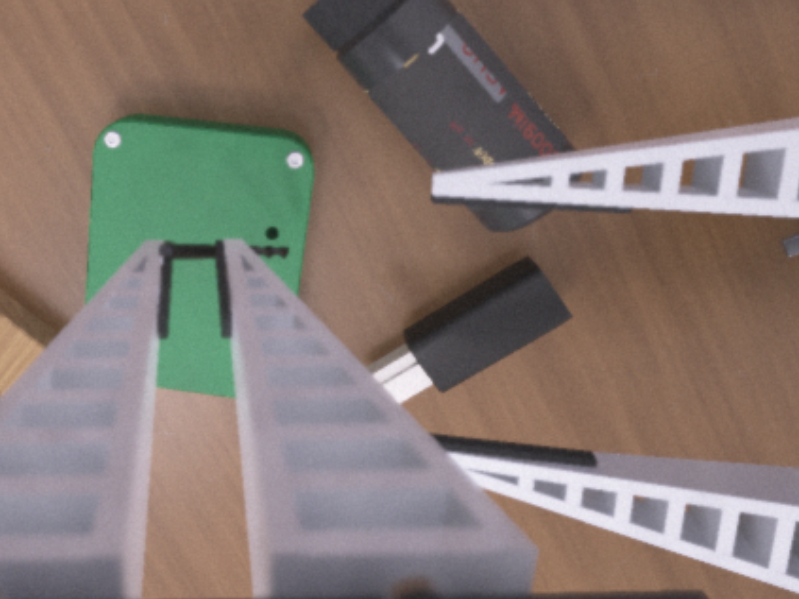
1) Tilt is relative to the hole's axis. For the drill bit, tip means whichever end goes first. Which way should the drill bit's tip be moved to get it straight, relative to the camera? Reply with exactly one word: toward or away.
toward

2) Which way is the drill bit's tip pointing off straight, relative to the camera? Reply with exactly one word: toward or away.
away

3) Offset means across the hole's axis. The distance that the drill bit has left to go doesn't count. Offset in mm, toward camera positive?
-2 mm

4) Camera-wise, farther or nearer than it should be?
Farther

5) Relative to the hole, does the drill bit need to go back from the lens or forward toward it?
Forward toward the lens, 2 mm.

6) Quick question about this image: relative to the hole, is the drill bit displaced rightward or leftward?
It's displaced rightward.

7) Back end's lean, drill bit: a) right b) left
b
